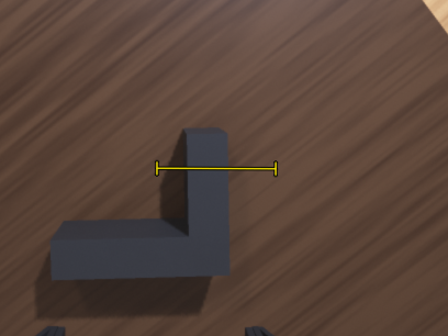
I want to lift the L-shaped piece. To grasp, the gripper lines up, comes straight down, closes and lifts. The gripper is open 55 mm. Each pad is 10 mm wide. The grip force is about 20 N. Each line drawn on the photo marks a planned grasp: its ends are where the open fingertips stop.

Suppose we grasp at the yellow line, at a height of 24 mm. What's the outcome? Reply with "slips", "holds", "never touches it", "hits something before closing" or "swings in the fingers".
holds
